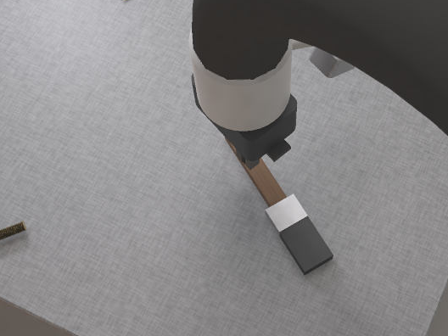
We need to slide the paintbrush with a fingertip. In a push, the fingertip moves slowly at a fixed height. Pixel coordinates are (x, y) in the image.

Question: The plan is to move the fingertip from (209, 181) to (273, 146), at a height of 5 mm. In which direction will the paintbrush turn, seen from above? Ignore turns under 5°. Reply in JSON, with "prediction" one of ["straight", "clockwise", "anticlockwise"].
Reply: {"prediction": "clockwise"}
